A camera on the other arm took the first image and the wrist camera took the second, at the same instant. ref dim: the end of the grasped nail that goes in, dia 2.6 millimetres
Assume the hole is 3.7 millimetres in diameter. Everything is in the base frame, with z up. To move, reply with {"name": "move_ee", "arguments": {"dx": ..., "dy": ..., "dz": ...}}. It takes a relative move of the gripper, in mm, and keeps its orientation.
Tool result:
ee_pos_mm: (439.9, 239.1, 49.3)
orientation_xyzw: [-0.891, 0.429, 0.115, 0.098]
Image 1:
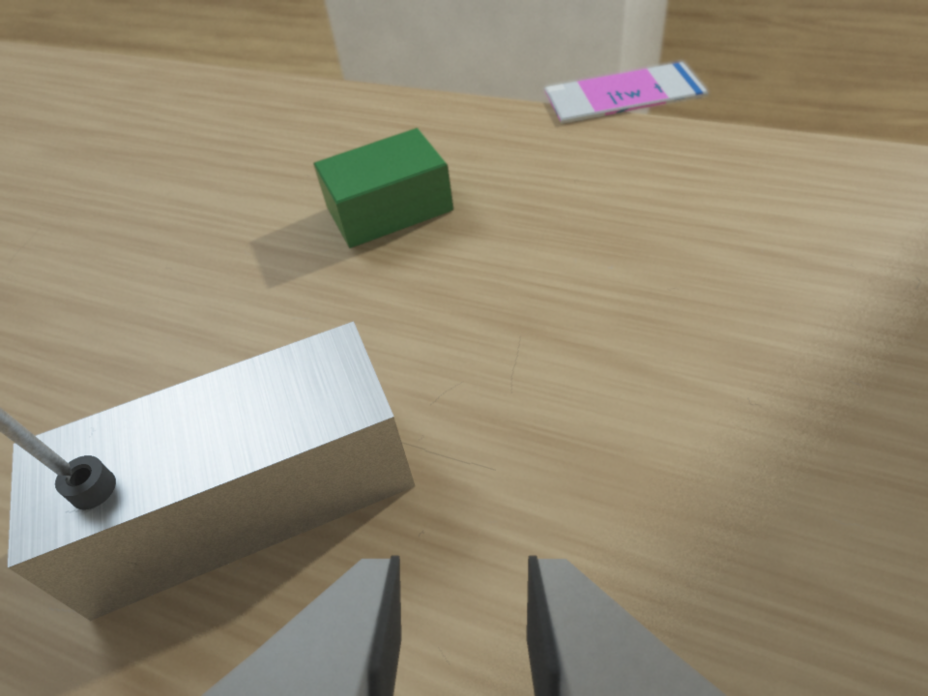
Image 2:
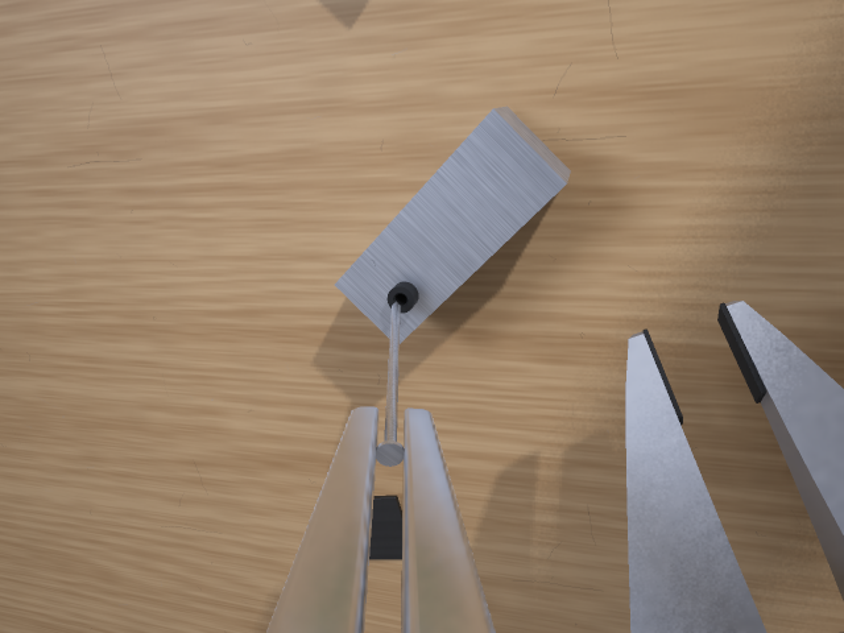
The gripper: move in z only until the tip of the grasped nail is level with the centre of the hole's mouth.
{"name": "move_ee", "arguments": {"dx": 0.0, "dy": 0.0, "dz": -0.2}}

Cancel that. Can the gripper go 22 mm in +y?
{"name": "move_ee", "arguments": {"dx": 0.0, "dy": 22.0, "dz": 0.0}}
